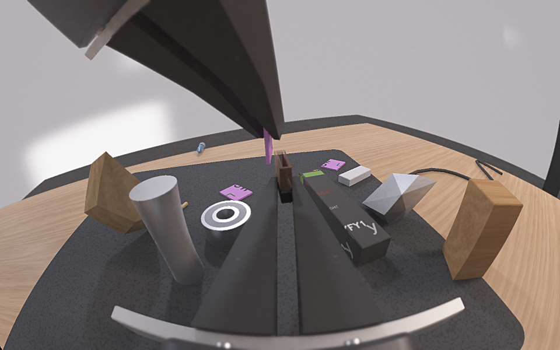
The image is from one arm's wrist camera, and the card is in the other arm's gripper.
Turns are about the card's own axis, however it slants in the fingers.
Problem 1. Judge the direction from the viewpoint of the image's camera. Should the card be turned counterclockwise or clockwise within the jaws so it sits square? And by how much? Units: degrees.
clockwise, 25°

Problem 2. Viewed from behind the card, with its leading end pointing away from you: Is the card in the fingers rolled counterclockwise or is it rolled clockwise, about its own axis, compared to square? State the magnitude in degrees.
counterclockwise, 25°

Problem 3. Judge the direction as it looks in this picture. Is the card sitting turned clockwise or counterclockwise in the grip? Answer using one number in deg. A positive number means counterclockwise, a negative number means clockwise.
+25
